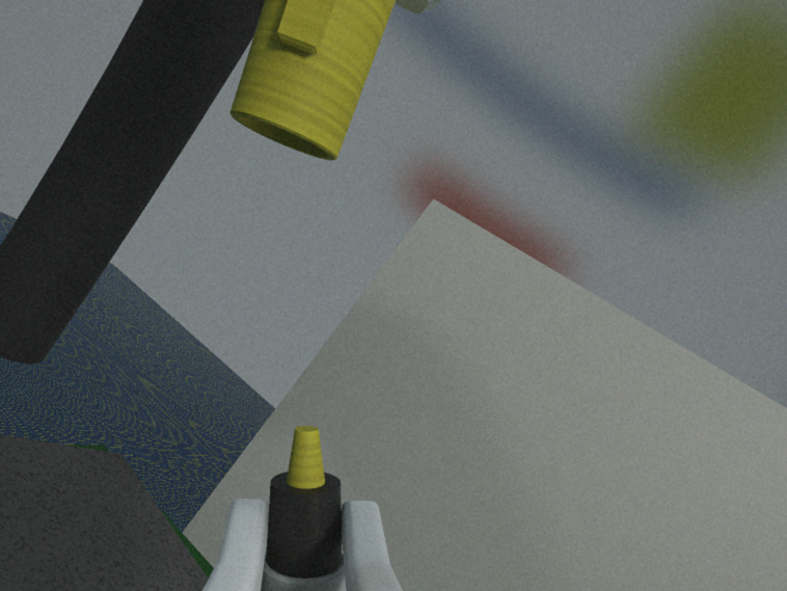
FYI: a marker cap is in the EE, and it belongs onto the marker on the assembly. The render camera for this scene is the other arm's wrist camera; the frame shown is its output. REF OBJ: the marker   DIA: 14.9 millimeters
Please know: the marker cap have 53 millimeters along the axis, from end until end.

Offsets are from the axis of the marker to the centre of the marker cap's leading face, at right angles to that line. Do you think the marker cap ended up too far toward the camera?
Yes
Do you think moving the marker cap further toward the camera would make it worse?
Yes
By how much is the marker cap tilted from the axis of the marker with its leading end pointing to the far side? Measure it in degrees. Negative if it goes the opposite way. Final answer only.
7
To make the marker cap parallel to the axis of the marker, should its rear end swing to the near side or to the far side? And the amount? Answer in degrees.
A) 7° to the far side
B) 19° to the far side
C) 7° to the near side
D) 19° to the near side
A
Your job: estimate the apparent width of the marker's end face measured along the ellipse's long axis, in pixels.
24 px
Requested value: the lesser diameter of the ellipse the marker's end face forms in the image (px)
6 px
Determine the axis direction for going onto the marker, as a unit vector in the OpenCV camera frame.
[-0.02, 0.99, 0.15]
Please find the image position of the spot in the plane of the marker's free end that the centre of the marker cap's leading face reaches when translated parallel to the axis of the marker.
[280, 434]
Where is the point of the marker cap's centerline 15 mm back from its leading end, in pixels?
[316, 42]
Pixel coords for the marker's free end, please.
[306, 428]
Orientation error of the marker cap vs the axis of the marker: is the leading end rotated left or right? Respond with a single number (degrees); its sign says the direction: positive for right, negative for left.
-20
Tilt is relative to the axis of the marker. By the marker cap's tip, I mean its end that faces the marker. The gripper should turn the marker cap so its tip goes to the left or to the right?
So the tip goes to the right.
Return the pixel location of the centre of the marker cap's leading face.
[283, 138]
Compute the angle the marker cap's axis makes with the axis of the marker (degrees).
21°
